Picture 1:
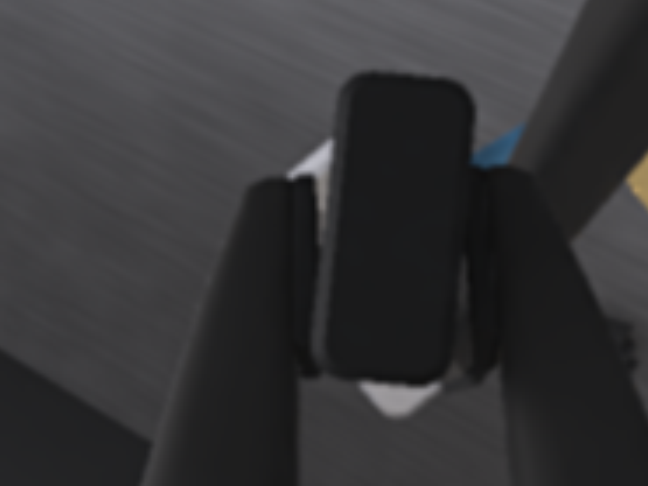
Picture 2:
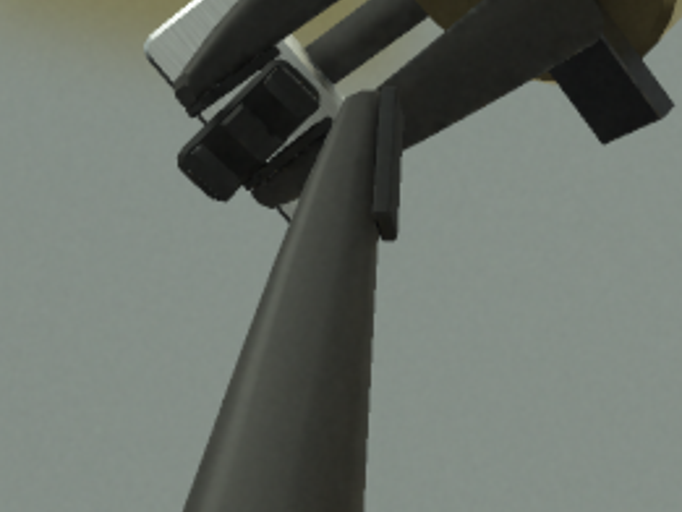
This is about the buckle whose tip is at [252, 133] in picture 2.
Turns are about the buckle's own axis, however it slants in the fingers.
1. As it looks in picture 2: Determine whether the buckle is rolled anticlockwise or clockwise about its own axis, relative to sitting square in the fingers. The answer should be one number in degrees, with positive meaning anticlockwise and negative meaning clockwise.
9

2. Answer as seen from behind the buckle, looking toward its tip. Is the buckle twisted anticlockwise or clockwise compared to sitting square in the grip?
clockwise

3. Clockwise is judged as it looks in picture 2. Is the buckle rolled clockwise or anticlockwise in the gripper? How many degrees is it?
9° anticlockwise

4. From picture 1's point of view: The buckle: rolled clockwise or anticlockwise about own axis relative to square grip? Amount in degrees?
9° clockwise
